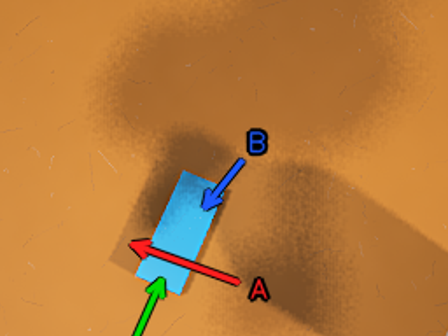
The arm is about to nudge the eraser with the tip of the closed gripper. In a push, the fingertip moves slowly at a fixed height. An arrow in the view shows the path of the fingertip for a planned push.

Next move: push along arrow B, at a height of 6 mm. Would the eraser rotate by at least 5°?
No
